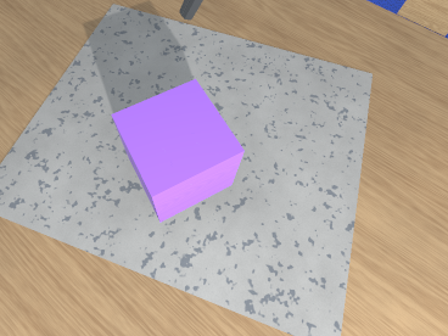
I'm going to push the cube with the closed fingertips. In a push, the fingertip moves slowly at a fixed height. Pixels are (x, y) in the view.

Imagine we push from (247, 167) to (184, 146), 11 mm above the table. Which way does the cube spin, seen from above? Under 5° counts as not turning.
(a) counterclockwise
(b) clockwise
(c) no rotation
a

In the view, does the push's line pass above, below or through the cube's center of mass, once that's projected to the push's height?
Above it

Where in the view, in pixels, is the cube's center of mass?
(177, 153)

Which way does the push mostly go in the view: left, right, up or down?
left
